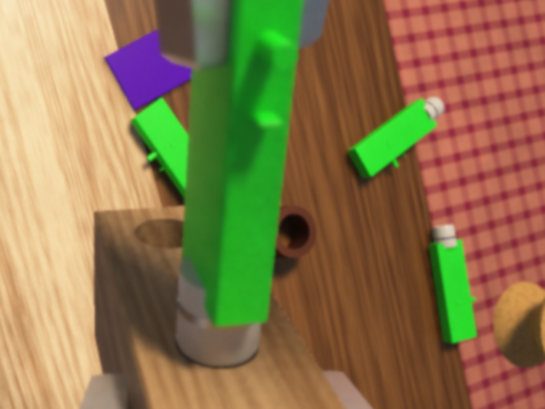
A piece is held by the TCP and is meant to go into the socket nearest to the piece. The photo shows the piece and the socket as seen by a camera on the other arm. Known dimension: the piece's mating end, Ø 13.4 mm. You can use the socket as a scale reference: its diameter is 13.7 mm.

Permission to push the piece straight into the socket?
Yes. It's lined up and straight, so slide it straight in.
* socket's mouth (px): (216, 342)
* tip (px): (217, 342)
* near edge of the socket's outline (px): (214, 368)
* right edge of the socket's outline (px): (258, 346)
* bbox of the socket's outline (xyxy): [175, 318, 258, 369]
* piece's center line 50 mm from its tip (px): (241, 34)

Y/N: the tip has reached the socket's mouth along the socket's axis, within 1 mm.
yes
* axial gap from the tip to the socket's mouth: 0.1 mm
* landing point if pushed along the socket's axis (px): (216, 342)
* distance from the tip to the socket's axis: 0.0 mm
